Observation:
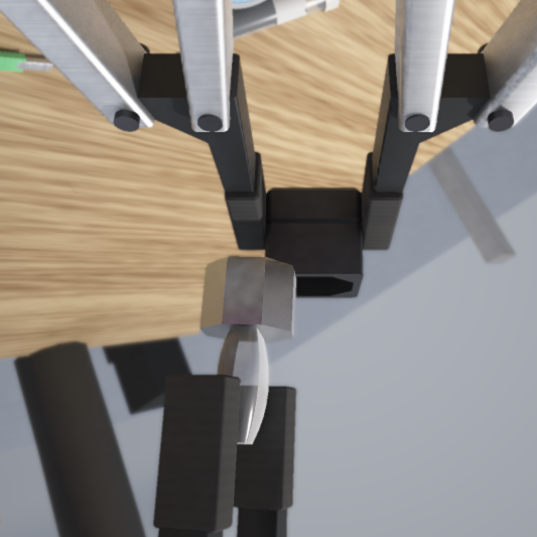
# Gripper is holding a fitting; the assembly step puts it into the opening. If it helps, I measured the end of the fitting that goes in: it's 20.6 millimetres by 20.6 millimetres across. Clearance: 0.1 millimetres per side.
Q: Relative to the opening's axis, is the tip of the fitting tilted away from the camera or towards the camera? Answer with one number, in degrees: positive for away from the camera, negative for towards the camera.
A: 1

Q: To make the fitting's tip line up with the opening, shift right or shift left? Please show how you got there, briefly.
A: Tip at (252, 269), opening at (313, 286)
Gap along the axis ≈ 0.5 mm
Pushed straight in, it lands at (252, 267)
Its miss has a component of 61.5 px left
Scale that way ≈ 3.96 px/mm
Offset = 61.5 / 3.96 = 15.5 mm
Final answer: Right

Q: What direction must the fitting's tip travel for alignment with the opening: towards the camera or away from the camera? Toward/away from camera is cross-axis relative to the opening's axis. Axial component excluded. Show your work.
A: Tip at (252, 269), opening at (313, 286)
Gap along the axis ≈ 0.5 mm
Pushed straight in, it lands at (252, 267)
Its miss has a component of 18.8 px towards the camera
Scale that way ≈ 1.07 px/mm
Offset = 18.8 / 1.07 = 17.6 mm
Final answer: Away

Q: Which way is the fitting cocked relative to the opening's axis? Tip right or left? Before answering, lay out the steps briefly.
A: Tip at (252, 269)
30 mm back along its center line: (243, 398)
If it were straight, that would be at (248, 398)
The difference has a component of 4.6 px left
At about 4.52 px/mm, that's 4.6 / 4.52 = 1.0 mm
Its rear end leans asin(1.0 / 30) = 2° that way, so its tip points right
Final answer: Right

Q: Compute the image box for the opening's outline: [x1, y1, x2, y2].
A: [274, 276, 353, 296]

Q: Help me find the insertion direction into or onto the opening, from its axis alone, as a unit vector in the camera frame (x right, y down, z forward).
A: [0.00, -0.95, 0.31]
